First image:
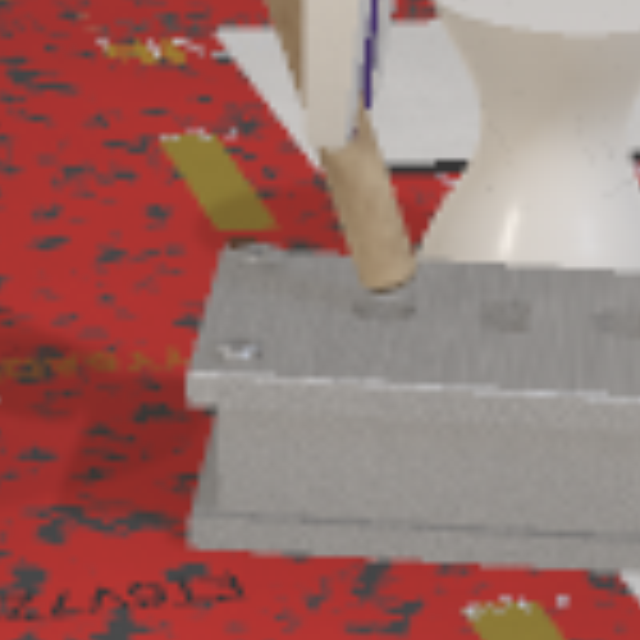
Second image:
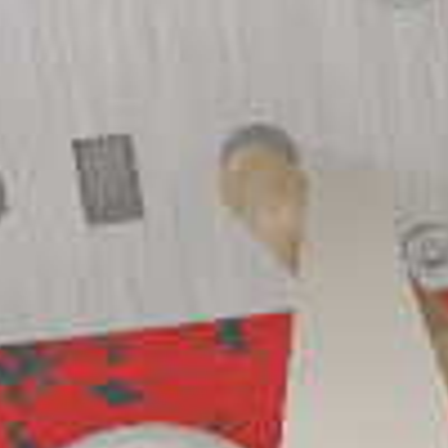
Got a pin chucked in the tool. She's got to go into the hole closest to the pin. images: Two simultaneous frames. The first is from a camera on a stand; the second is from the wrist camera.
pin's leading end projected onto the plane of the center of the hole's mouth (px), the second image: [247, 160]
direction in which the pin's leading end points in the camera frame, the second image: [-0.41, -0.26, 0.87]
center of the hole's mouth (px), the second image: [258, 160]
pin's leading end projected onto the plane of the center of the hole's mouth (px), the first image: [392, 310]
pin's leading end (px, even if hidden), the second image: [248, 174]
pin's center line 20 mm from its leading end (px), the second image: [335, 260]
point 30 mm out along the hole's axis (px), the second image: [276, 306]
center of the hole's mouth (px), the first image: [382, 309]
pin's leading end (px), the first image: [392, 284]
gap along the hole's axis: 3.3 mm
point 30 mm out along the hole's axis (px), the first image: [388, 64]
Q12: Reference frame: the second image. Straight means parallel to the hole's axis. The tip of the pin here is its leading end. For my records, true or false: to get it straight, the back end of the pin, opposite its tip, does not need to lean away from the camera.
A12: True
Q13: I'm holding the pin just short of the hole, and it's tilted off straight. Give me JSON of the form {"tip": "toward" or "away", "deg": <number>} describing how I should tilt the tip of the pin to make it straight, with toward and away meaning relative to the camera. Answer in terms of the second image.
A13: {"tip": "away", "deg": 2.4}
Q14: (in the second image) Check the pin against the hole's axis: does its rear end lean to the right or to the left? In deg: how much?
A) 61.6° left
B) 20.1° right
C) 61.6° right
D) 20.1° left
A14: B
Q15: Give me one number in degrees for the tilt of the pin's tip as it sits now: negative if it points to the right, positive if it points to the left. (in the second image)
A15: +20.1°
